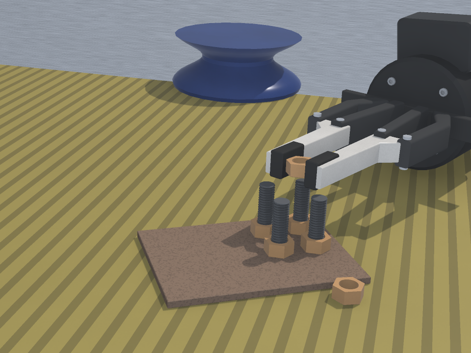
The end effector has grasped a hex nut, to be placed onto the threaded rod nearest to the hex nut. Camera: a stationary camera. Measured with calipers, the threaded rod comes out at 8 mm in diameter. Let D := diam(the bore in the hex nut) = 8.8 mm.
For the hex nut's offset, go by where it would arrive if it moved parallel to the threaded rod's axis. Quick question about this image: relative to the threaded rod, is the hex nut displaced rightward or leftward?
It's displaced leftward.
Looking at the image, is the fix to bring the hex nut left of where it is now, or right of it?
The fix is to bring it right.
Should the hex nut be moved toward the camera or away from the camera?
away from the camera
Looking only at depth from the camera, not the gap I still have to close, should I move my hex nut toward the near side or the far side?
Toward the far side.
